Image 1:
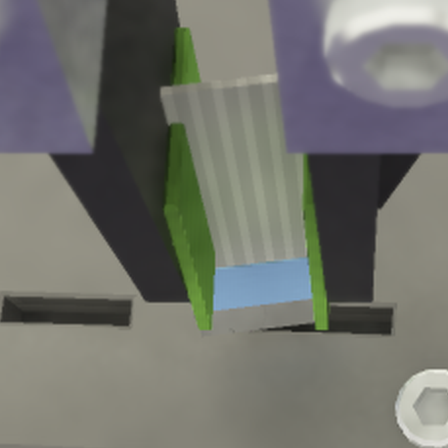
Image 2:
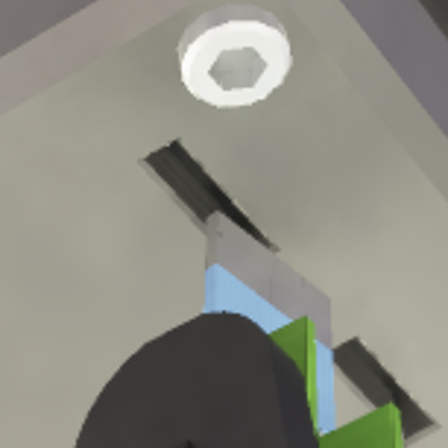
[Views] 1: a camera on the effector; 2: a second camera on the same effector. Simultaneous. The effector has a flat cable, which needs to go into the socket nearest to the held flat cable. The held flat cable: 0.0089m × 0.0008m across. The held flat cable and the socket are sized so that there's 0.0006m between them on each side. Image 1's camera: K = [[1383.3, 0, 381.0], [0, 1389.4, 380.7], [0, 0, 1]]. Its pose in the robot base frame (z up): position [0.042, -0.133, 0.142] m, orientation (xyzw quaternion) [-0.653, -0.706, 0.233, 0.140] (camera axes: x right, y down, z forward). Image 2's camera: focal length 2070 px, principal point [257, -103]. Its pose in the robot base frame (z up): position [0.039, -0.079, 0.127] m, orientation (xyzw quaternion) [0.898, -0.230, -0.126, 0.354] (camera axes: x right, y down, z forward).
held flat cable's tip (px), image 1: [263, 323]
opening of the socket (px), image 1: [322, 317]
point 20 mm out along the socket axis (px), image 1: [264, 215]
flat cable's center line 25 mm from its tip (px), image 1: [227, 135]
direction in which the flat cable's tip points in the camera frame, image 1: [0.00, 0.38, 0.93]
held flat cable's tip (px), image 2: [269, 258]
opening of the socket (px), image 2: [210, 206]
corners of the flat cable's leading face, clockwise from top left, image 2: [206, 217], [217, 209], [330, 298], [319, 305]
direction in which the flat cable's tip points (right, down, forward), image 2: [0.00, -0.56, 0.83]
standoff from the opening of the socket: 1.5 mm
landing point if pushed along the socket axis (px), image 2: [264, 238]
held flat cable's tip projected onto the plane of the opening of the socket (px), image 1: [267, 329]
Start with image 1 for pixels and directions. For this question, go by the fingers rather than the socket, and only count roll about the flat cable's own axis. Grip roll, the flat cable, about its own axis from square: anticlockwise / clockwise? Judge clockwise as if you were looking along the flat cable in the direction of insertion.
anticlockwise
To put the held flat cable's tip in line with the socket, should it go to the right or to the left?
right
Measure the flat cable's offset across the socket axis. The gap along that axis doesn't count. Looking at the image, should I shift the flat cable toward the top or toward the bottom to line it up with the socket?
Shift it toward the top of the image.
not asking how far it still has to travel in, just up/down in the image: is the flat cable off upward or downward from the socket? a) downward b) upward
a
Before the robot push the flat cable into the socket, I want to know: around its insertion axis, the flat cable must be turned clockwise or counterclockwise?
Clockwise
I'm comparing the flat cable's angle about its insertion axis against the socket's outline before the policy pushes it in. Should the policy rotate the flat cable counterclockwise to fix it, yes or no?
No.
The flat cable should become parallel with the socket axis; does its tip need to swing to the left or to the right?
right
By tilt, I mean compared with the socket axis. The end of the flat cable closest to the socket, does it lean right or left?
It leans left.
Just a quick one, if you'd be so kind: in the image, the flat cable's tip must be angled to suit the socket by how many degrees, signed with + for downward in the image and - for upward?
-7°
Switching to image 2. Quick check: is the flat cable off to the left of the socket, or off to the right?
It's off to the right.
